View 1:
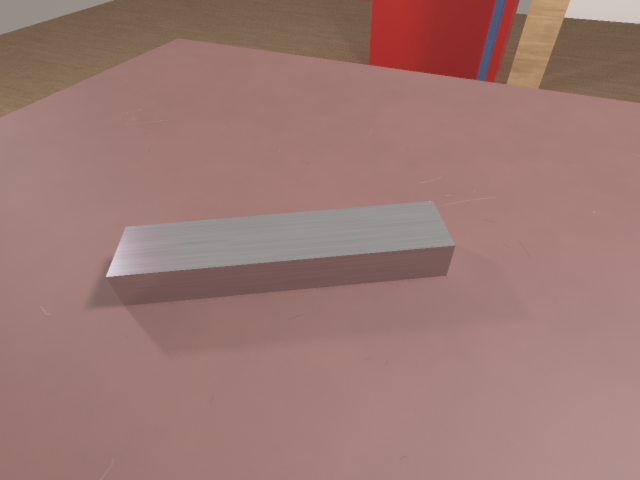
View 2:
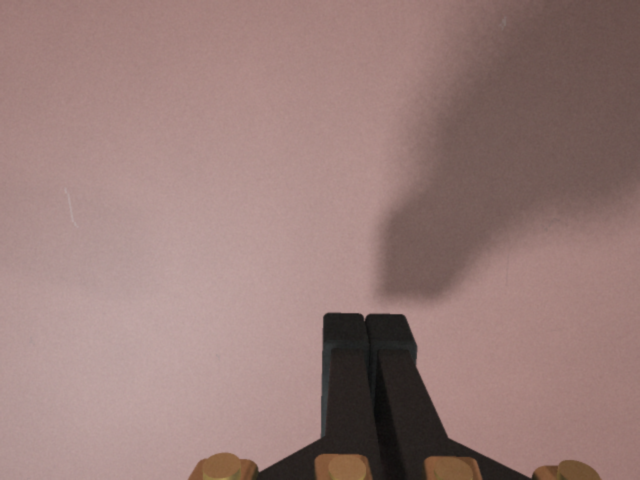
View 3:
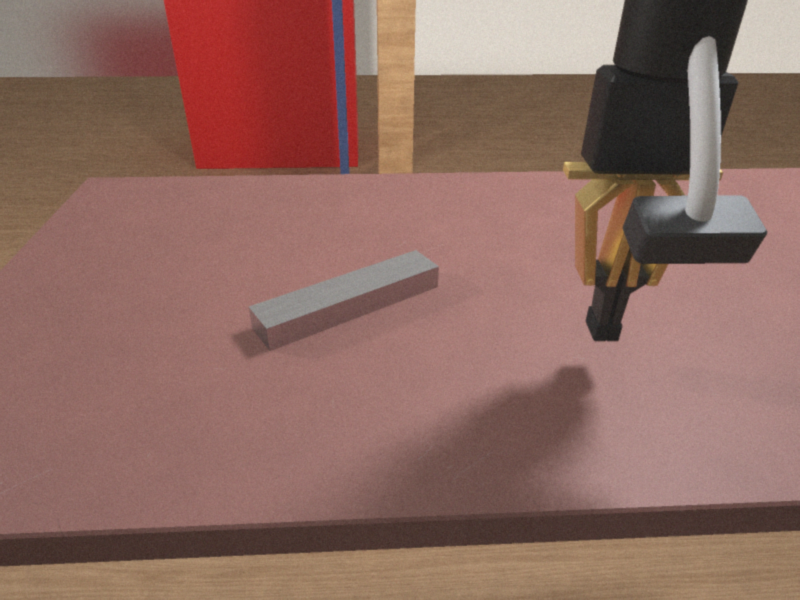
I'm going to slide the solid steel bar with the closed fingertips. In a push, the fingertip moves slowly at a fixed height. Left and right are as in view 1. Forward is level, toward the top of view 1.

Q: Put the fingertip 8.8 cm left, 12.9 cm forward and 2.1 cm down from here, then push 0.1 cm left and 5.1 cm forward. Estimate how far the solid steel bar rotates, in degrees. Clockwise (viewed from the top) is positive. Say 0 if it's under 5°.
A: -30
